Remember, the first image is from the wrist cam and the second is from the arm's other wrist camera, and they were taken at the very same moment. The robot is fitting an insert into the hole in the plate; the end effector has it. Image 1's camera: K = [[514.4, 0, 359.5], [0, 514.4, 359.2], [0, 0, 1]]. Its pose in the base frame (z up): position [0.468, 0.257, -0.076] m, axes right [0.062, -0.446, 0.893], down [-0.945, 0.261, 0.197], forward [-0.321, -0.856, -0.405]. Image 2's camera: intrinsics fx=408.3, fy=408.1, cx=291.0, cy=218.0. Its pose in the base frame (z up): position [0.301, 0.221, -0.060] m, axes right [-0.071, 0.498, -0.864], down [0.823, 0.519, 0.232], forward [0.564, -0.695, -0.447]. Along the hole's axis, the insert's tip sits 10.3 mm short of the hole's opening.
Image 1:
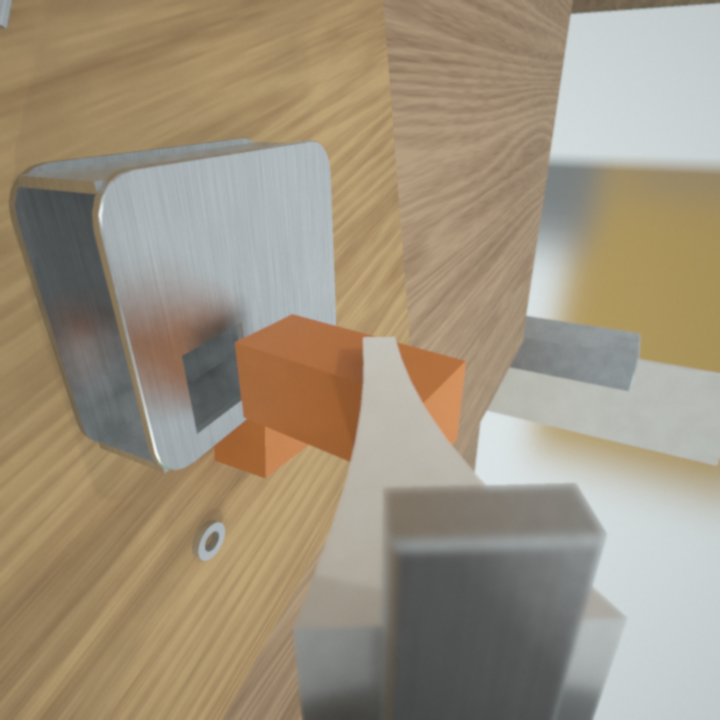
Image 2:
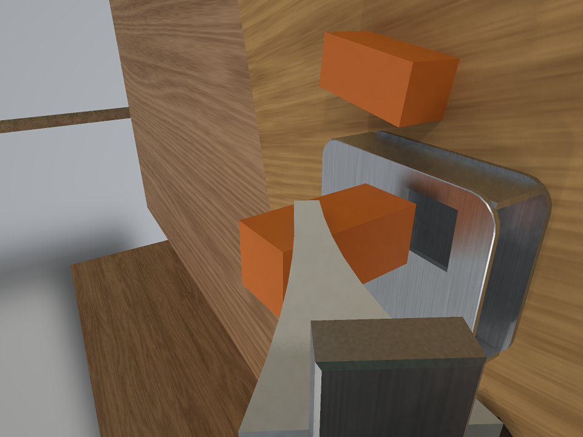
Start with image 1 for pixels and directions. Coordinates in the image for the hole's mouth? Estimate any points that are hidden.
(220, 376)
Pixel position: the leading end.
(268, 364)
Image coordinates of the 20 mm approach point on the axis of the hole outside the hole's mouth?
(267, 389)
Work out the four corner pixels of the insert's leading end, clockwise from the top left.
(234, 342), (292, 313), (296, 382), (243, 417)
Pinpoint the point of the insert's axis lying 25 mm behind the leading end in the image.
(324, 383)
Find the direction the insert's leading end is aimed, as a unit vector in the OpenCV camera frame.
[-0.84, -0.25, 0.48]
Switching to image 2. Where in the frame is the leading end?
(385, 222)
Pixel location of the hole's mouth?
(425, 228)
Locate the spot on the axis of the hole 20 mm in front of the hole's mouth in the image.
(391, 240)
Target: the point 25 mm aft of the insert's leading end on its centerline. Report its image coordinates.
(345, 237)
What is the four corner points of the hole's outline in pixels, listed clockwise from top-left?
(404, 187), (458, 210), (446, 272), (398, 243)
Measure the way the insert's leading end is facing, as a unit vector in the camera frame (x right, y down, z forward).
[0.81, -0.25, 0.53]
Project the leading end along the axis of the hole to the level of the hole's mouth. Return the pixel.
(402, 217)
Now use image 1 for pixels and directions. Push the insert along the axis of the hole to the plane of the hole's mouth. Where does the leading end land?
(245, 358)
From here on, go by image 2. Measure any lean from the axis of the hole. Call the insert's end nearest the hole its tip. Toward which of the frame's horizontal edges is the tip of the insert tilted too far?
Toward the top edge
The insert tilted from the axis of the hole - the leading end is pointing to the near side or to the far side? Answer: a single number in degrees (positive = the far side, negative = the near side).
5
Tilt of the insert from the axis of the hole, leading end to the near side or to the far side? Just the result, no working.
far side
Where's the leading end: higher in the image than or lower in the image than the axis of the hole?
higher
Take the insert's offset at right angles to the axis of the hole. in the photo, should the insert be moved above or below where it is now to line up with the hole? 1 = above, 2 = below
2
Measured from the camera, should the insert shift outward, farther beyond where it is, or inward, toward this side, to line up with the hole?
Inward
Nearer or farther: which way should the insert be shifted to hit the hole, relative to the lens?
Nearer
